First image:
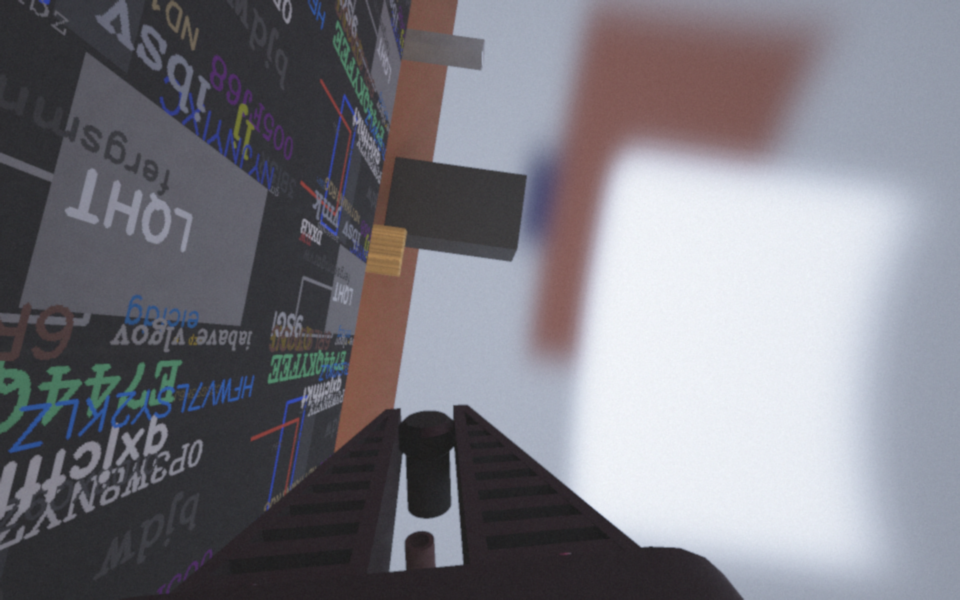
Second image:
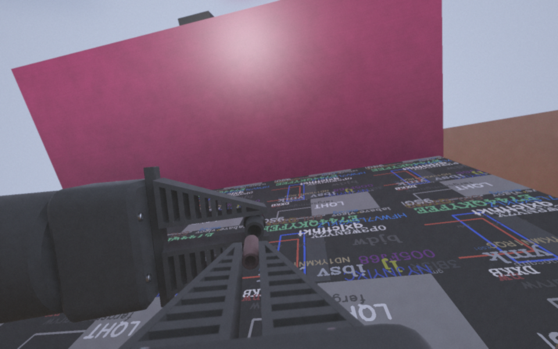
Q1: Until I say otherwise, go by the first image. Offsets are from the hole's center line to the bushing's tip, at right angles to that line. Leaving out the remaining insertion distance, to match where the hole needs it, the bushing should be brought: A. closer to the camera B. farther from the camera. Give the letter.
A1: B

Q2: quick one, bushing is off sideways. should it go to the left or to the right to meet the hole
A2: to the right

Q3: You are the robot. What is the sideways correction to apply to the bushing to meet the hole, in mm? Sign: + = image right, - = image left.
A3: +3.0 mm

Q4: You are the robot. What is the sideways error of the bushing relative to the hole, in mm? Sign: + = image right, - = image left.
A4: -3.0 mm
